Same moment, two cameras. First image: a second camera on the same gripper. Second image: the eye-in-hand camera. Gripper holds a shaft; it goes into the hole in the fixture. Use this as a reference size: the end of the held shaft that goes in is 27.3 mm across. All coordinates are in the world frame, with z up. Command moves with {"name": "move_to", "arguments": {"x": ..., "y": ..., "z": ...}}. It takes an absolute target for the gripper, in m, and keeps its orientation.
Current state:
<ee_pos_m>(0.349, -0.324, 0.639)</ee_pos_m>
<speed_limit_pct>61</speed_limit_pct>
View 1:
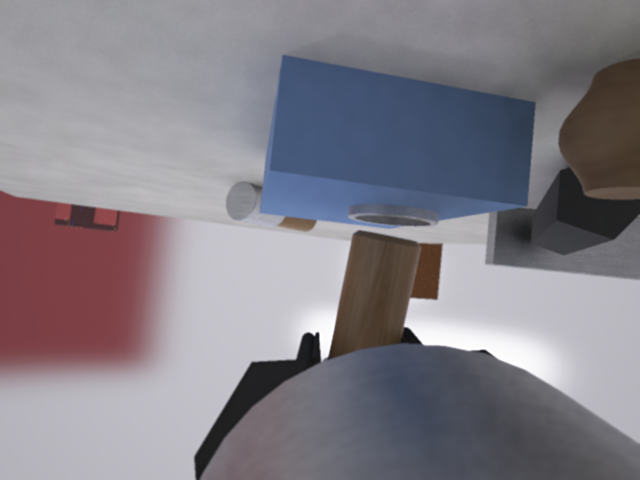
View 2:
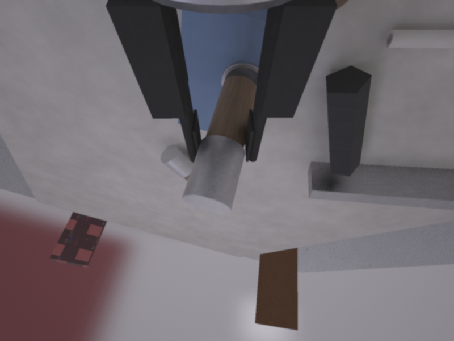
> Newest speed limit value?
61%
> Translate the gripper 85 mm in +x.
{"name": "move_to", "arguments": {"x": 0.434, "y": -0.324, "z": 0.639}}
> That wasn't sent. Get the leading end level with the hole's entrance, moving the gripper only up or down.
{"name": "move_to", "arguments": {"x": 0.349, "y": -0.324, "z": 0.633}}
